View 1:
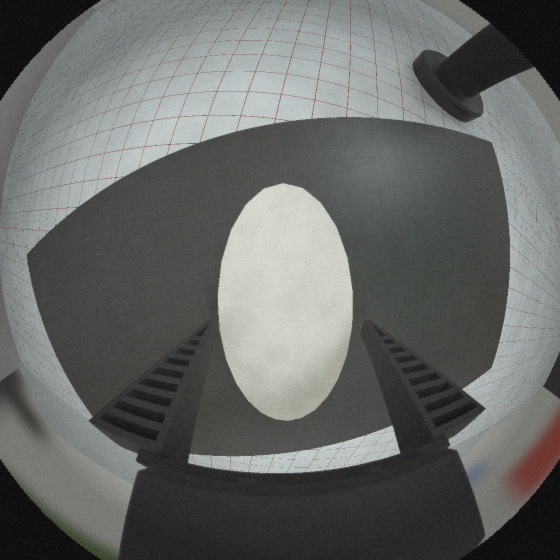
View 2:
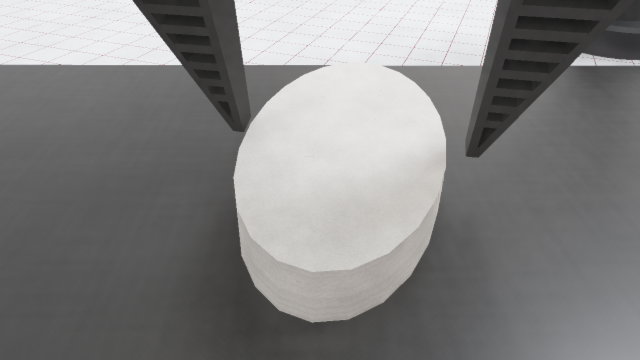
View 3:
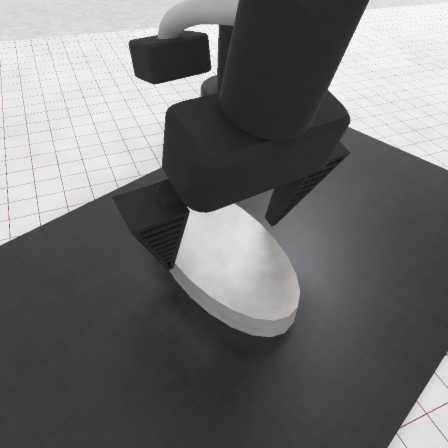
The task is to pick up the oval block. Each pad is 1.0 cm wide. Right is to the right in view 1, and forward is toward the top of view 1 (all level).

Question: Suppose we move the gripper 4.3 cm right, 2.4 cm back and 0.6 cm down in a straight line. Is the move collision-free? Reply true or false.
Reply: false
